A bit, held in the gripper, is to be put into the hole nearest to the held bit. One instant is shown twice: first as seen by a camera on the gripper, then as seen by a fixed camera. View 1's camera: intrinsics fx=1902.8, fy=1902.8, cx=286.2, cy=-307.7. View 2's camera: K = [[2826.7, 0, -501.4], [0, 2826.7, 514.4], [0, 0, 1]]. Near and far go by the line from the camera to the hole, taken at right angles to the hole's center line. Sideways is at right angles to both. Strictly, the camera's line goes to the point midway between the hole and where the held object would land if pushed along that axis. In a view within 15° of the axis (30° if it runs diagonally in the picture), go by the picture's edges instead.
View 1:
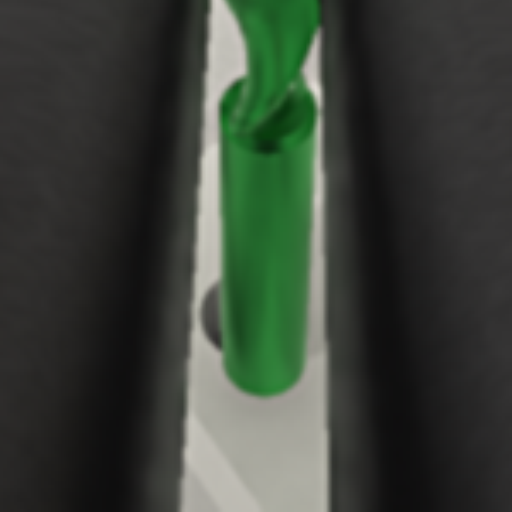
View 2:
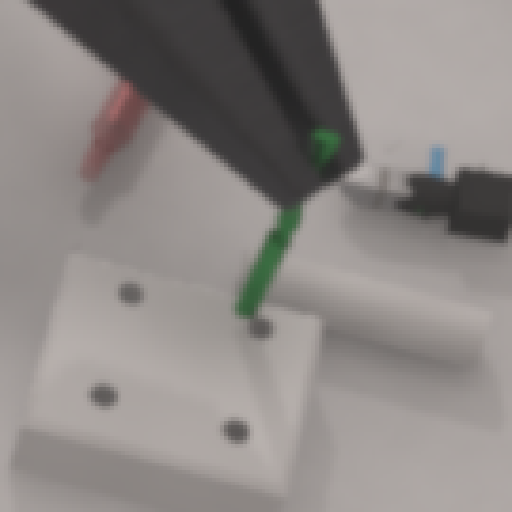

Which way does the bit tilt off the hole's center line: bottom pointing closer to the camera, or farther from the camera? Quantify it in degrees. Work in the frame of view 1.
Closer, 2.9 deg
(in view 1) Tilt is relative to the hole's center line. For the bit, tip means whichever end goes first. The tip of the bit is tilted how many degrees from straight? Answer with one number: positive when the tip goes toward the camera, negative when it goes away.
+2.9°
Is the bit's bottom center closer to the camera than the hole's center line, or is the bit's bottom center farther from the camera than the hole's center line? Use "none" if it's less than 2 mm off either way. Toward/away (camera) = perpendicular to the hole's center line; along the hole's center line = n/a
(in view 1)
Closer
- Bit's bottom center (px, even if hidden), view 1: (264, 360)
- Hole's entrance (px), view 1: (246, 313)
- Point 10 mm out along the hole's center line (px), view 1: (247, 240)
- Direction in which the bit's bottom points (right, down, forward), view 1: [-0.02, 0.73, 0.68]
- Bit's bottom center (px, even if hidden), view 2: (245, 310)
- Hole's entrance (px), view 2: (260, 327)
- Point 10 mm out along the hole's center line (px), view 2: (271, 300)
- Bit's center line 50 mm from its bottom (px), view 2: (309, 173)
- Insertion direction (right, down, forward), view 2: [-0.01, 0.54, 0.84]
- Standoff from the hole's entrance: 2.5 mm
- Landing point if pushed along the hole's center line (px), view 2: (242, 317)
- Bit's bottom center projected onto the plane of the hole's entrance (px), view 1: (263, 377)
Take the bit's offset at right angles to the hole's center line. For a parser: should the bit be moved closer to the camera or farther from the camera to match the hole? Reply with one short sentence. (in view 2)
It should be moved closer to the camera.
